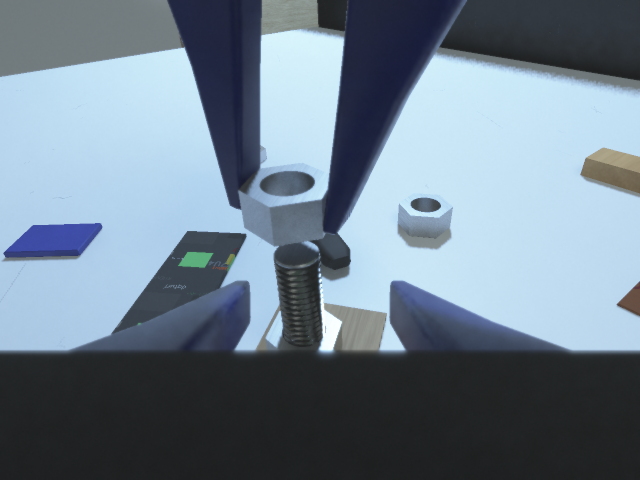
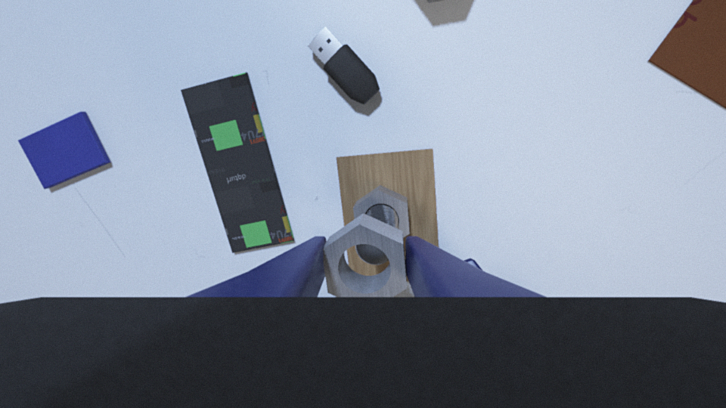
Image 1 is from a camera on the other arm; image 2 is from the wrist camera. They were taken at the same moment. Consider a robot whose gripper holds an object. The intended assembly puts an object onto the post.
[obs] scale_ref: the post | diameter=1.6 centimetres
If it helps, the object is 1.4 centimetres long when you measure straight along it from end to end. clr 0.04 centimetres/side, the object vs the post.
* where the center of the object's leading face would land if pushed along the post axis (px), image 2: (370, 243)
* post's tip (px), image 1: (296, 252)
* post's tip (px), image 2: (375, 246)
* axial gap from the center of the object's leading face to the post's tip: 11.1 mm
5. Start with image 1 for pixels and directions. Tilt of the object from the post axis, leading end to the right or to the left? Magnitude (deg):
left, 1 degree
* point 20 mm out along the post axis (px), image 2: (370, 267)
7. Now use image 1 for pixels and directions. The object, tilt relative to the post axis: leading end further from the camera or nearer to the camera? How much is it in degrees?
0 degrees
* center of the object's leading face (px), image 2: (367, 253)
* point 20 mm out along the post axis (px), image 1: (291, 199)
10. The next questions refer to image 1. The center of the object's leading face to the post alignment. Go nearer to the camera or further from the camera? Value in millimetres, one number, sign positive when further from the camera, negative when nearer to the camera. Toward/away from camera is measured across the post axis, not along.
-1.9
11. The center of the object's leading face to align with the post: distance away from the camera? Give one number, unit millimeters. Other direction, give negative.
-1.9
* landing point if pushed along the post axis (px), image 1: (293, 249)
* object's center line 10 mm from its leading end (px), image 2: (365, 264)
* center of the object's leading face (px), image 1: (290, 221)
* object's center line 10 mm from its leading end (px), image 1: (288, 193)
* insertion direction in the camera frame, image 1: [0.05, 0.83, 0.56]
